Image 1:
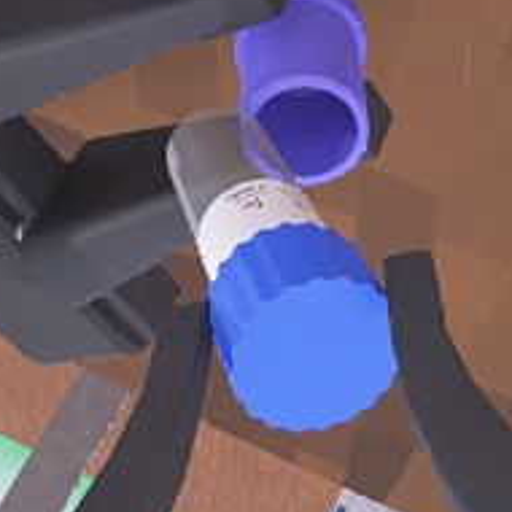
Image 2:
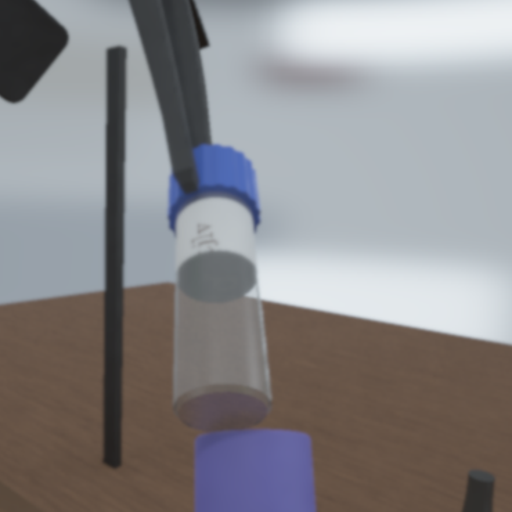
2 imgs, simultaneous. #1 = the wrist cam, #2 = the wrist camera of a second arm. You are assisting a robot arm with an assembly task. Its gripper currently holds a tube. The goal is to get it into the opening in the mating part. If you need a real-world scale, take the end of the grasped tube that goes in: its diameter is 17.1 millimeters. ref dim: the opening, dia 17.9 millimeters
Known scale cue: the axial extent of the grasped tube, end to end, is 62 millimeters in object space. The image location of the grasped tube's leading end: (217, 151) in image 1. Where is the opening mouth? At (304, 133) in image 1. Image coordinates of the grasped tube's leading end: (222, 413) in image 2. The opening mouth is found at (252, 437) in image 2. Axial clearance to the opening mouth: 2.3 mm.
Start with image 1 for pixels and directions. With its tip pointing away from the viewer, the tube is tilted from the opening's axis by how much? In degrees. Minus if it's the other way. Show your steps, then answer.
Tip at (217, 151)
50 mm back along its center line: (293, 305)
If it were straight, that would be at (202, 367)
The difference has a component of 50.2 px toward the viewer
At about 5.75 px/mm, that's 50.2 / 5.75 = 8.7 mm
Its back end leans asin(8.7 / 50) = 10° that way, so its tip points away from the viewer
=> 10
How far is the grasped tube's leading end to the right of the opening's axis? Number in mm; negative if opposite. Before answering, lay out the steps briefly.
Tip at (217, 151), opening at (304, 133)
Gap along the axis ≈ 2.3 mm
Pushed straight in, it lands at (217, 143)
Its miss has a component of 86.8 px to the left
Scale that way ≈ 5.97 px/mm
Offset = 86.8 / 5.97 = 14.5 mm
=> -14.5
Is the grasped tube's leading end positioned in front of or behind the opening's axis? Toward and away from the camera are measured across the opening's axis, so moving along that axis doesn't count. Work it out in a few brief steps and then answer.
Image 1: tip at (217, 151), opening at (304, 133)
Image 2: tip at (222, 413), opening at (252, 437)
Let g be the gap along the axis, d the offset away from image 1's camera, and s the offset to the right in image 1
s ≈ -14.5 mm
In image 1 it looks 2.3 mm out along the axis: 0.54 g + 0.84 d + 0.06 s = 2.3
In image 2 it looks 4.0 mm out along the axis: 0.99 g + 0.06 d - 0.11 s = 4.0
Solving: g = 2.3 mm, d = 2.3 mm
=> behind
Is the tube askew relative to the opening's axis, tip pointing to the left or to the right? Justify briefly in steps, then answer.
Tip at (217, 151)
50 mm back along its center line: (293, 305)
If it were straight, that would be at (202, 367)
The difference has a component of 91.3 px to the right
At about 7.9 px/mm, that's 91.3 / 7.9 = 11.6 mm
Its back end leans asin(11.6 / 50) = 13° that way, so its tip points to the left
=> left
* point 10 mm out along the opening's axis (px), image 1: (306, 167)
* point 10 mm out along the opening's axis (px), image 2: (250, 385)
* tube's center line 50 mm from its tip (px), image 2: (214, 212)
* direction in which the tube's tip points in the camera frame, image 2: [0.02, 0.76, -0.65]
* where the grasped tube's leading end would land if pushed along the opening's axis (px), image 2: (222, 427)
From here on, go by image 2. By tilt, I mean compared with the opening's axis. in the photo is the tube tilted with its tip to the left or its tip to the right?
right
